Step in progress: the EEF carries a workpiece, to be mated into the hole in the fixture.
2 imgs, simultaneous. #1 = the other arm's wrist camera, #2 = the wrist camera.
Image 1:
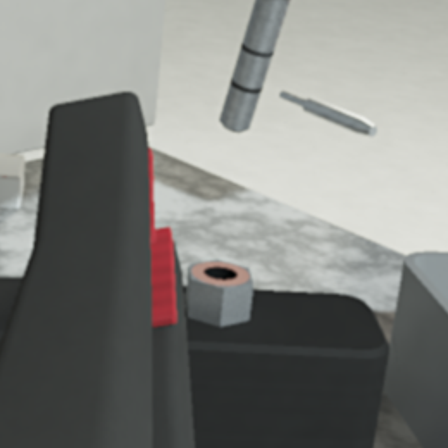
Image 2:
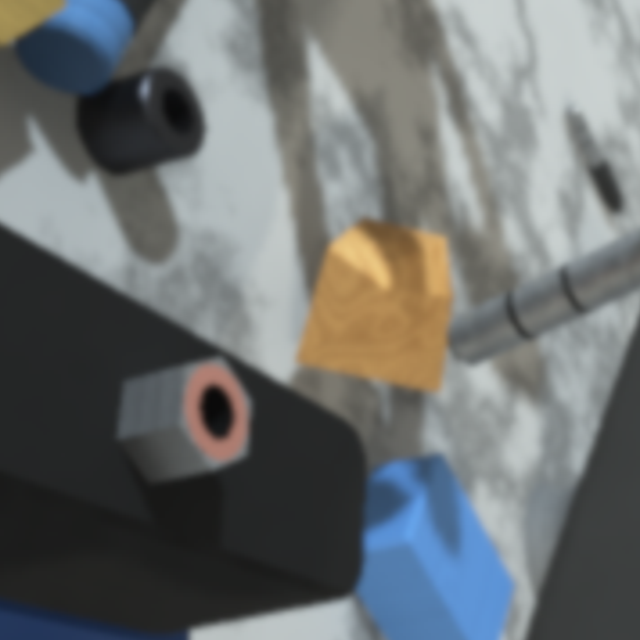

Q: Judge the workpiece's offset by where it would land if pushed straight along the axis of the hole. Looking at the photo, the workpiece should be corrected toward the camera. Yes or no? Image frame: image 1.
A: No

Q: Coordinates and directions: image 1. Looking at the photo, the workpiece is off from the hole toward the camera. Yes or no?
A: Yes

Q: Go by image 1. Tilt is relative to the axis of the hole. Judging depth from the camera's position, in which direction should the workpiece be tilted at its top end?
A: Away from the camera's position

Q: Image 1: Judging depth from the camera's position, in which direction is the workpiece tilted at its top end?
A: Toward the camera's position

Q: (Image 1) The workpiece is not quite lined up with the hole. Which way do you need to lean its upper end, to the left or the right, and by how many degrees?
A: To the left, 10°

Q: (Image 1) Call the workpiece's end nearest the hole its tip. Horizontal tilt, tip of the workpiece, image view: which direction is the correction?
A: Right
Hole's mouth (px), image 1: [220, 273]
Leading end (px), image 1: [233, 127]
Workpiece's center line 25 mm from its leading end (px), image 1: [269, 8]
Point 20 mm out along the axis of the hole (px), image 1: [230, 182]
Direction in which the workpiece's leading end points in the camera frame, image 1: [-0.21, 0.84, 0.49]
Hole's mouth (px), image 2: [216, 412]
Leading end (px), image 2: [458, 344]
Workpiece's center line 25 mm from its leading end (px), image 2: [637, 260]
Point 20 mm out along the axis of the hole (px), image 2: [363, 377]
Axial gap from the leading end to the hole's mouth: 32.0 mm
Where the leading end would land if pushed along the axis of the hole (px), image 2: [222, 400]
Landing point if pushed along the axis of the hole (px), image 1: [217, 276]
